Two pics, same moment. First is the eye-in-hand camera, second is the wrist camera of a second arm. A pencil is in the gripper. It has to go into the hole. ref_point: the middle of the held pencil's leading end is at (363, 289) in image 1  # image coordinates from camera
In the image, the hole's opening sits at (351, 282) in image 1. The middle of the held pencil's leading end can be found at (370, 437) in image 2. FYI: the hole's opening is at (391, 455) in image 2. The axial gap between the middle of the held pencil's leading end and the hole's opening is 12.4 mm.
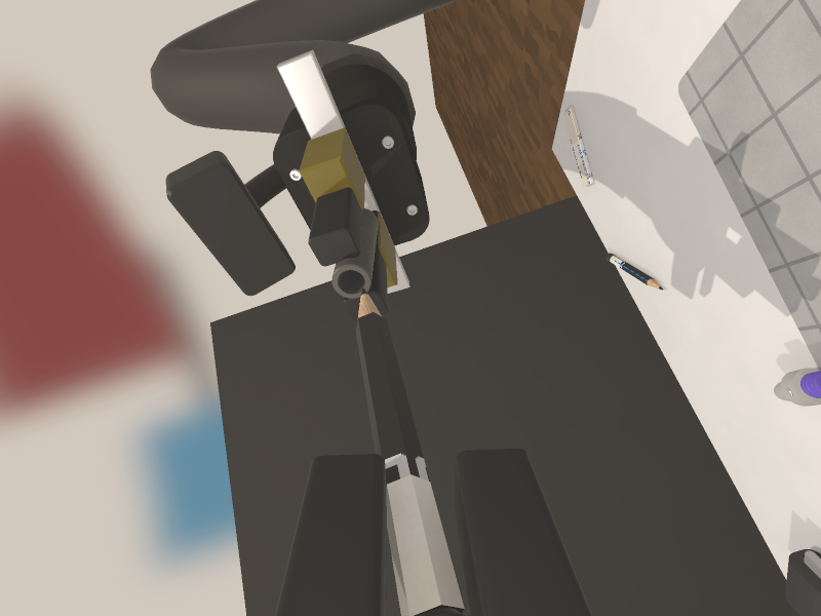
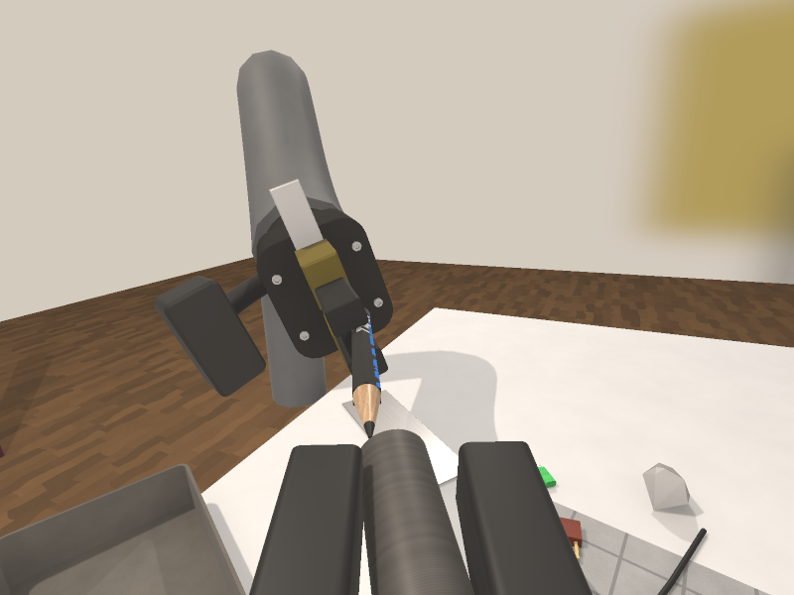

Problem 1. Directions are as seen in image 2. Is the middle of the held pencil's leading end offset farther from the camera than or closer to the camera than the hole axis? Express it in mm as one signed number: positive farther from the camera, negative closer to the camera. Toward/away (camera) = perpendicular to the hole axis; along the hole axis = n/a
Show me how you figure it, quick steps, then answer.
Image 2: leading end at (370, 437), hole at (391, 455)
Image 1: leading end at (363, 289), hole at (351, 282)
Let g be the gap along the axis, d the offset away from image 2's camera, and s the offset to the right in image 2
s ≈ -3.6 mm
In image 2 it looks 4.7 mm out along the axis: 0.71 g - 0.7 d - 0.02 s = 4.7
In image 1 it looks 3.9 mm across the axis (right is positive): 0.91 d + 0.42 s = 3.9
Solving: g = 12.4 mm, d = 5.9 mm
Final answer: +5.9

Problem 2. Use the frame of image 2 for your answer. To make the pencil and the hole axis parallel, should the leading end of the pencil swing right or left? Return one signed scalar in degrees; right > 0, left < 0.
+2

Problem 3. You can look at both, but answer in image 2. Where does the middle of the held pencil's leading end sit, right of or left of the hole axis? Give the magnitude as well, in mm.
3.6 mm left

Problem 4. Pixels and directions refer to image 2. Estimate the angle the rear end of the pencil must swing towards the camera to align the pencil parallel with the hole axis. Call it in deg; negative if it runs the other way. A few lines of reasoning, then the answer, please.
Leading end at (370, 437)
50 mm back along its center line: (363, 353)
If it were straight, that would be at (353, 330)
The difference has a component of 23.0 px farther from the camera
At about 2.62 px/mm, that's 23.0 / 2.62 = 8.8 mm
Its rear end leans asin(8.8 / 50) = 10° that way, so its leading end points closer to the camera
Final answer: +10
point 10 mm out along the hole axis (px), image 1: (348, 298)
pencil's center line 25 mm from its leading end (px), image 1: (374, 339)
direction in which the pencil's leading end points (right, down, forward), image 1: [-0.20, -0.54, 0.82]
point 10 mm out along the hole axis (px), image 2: (384, 420)
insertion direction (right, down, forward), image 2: [0.17, 0.39, -0.90]
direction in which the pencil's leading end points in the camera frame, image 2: [0.11, 0.23, -0.97]
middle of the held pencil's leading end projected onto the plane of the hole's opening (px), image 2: (377, 483)
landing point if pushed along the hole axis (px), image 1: (366, 269)
